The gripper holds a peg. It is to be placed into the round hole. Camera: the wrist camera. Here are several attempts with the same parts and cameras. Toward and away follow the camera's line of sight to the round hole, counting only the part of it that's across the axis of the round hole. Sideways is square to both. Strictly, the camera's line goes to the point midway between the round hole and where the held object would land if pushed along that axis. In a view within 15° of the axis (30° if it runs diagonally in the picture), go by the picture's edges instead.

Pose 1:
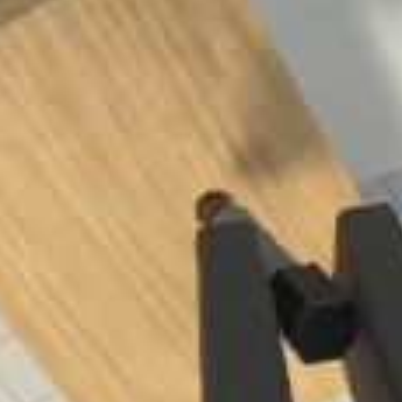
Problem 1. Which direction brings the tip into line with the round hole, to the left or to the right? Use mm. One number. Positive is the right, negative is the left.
-1.2

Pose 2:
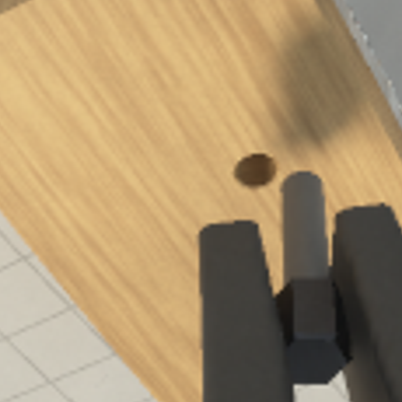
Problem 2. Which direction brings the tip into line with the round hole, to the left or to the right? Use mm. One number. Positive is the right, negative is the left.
-5.8
